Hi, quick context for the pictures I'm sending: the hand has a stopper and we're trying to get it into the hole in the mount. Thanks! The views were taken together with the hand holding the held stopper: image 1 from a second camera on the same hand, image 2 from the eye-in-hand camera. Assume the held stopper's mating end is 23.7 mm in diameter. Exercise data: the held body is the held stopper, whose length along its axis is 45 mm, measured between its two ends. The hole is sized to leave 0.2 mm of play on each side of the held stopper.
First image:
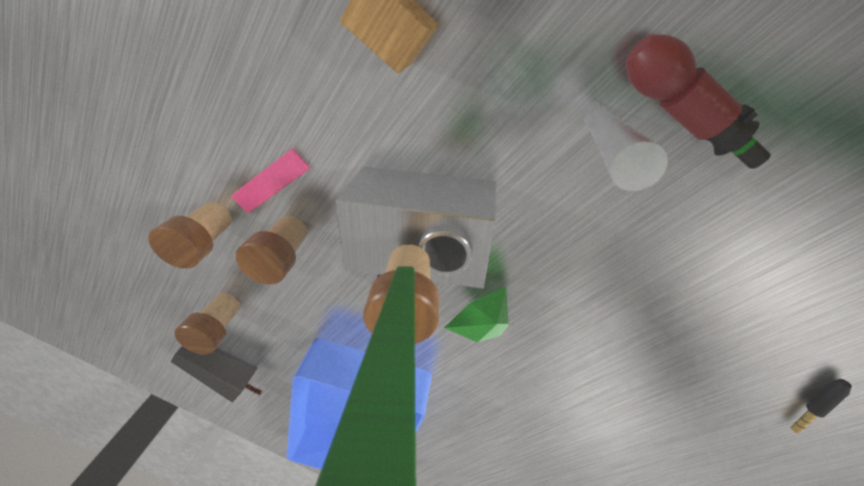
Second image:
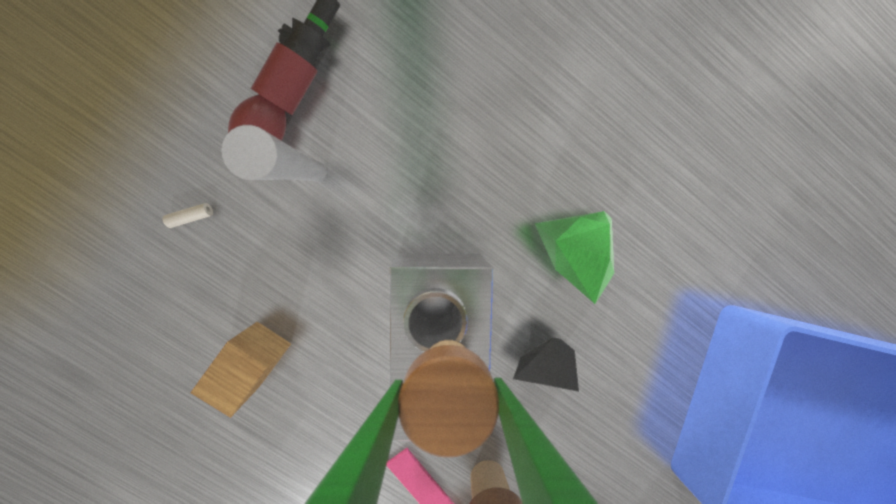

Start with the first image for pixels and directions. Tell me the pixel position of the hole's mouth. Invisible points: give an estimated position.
(444, 254)

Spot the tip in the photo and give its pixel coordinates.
(409, 261)

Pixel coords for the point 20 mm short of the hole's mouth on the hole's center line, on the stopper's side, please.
(439, 278)

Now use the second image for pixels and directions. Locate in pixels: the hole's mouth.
(435, 323)

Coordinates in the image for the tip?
(448, 364)

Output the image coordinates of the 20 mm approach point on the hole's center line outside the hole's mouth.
(436, 339)

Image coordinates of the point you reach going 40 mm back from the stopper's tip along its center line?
(448, 402)

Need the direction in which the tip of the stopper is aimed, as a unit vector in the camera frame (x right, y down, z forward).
[-0.02, 0.00, 1.00]

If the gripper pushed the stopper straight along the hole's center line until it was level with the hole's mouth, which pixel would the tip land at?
(448, 362)

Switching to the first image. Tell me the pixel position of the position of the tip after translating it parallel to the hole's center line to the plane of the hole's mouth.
(410, 258)

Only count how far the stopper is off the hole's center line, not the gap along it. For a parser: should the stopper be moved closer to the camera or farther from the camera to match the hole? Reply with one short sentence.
It should be moved closer to the camera.

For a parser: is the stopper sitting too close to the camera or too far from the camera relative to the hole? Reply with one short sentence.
It is too far from the camera.

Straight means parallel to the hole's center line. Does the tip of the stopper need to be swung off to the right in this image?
Yes.

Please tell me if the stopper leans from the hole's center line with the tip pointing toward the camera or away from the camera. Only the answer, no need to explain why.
away

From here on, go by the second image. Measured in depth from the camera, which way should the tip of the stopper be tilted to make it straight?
Toward the camera

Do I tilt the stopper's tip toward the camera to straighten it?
Yes.
